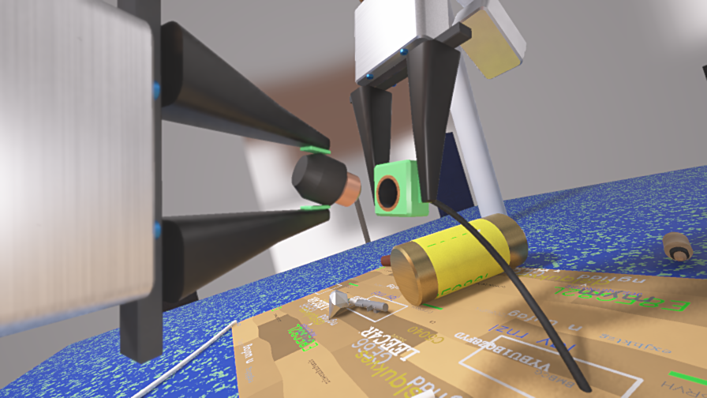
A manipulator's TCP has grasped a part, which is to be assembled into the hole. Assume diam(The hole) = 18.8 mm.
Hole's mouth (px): (387, 193)
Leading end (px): (354, 192)
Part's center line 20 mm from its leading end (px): (324, 180)
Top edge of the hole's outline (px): (387, 178)
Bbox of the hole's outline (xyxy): [378, 178, 397, 208]
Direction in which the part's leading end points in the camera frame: [0.79, 0.31, 0.53]
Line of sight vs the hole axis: 49.9°
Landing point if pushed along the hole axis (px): (391, 192)
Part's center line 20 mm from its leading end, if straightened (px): (322, 192)
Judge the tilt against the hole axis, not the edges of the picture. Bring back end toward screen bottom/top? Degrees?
Toward screen bottom, 18.2°
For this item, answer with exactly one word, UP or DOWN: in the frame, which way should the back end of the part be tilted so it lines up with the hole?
DOWN
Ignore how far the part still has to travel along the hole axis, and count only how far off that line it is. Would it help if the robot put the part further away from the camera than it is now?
Yes
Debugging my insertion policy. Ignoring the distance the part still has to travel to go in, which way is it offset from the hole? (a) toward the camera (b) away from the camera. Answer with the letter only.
a
